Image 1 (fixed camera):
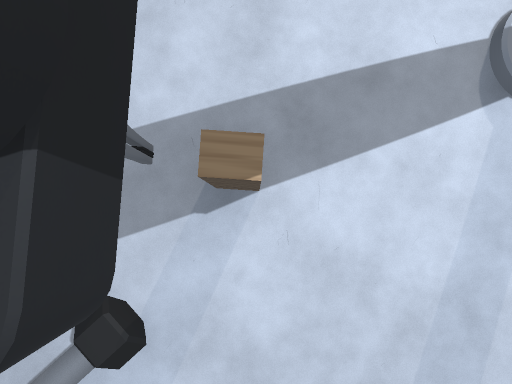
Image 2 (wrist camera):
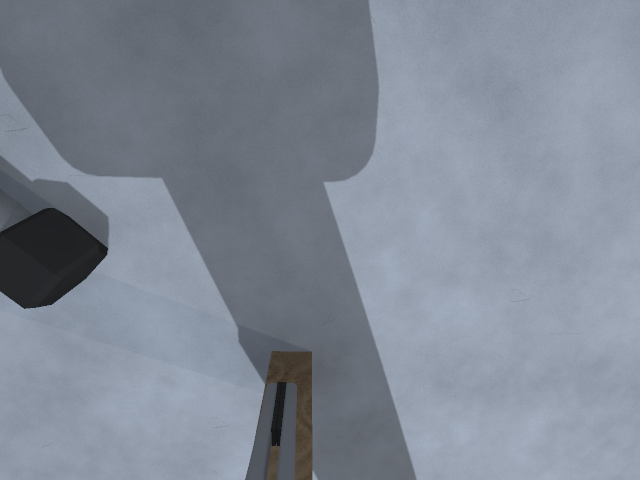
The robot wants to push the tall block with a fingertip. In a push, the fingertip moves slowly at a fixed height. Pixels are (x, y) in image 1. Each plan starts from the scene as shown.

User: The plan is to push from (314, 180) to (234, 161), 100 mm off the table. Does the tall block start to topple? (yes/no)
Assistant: yes

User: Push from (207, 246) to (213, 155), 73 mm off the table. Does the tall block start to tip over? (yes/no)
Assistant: yes
